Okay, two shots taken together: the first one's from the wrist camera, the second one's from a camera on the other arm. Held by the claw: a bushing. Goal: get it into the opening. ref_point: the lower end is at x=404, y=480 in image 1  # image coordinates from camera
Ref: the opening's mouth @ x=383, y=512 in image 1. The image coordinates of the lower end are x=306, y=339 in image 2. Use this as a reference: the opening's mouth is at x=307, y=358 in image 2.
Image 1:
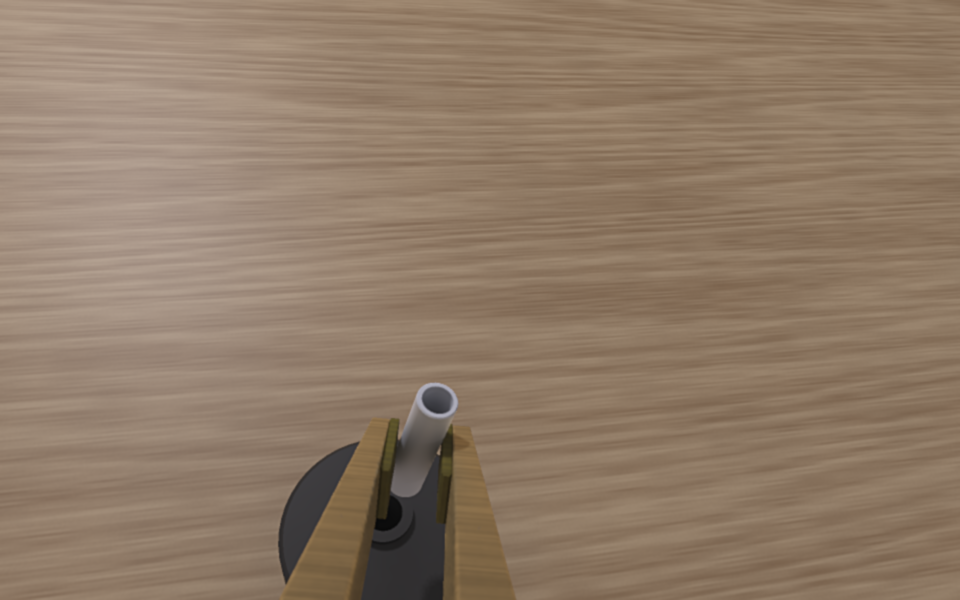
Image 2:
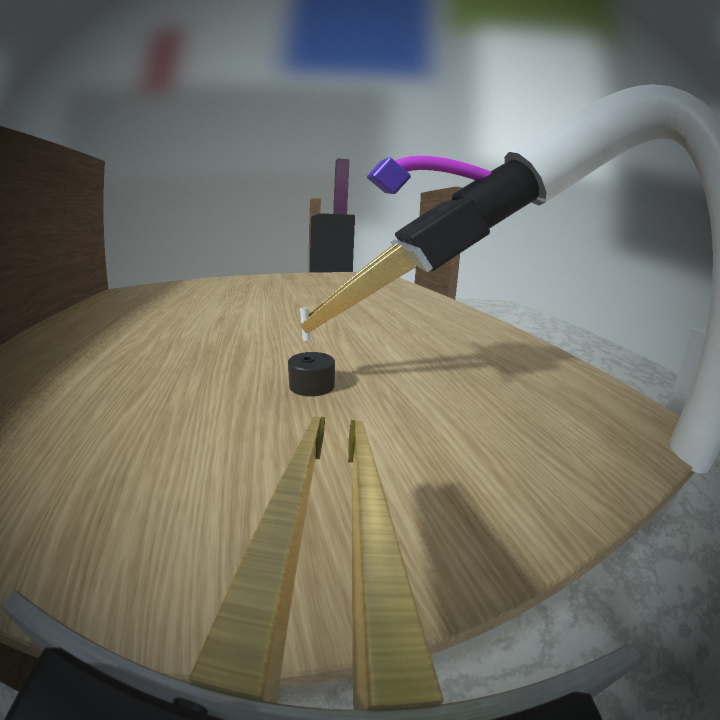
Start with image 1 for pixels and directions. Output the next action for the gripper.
Swing the bushing's top 6.9° to the left and 5.6° toward the viewer, pivoting on its lower end. Shift the bushing 3.6 mm to the left and 0.8 mm toward the viewer. Then guide it straight in.
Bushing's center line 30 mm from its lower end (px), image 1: x=435, y=404
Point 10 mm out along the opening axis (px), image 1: x=385, y=496
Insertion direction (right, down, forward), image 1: [-0.15, 0.59, 0.79]
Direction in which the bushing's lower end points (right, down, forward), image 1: [-0.27, 0.64, 0.72]
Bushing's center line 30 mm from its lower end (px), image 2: x=304, y=309
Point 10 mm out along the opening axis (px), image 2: x=307, y=349
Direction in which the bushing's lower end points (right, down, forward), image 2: [0.06, 0.96, 0.28]
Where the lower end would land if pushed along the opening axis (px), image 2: x=307, y=357
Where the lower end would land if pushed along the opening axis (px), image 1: x=399, y=510
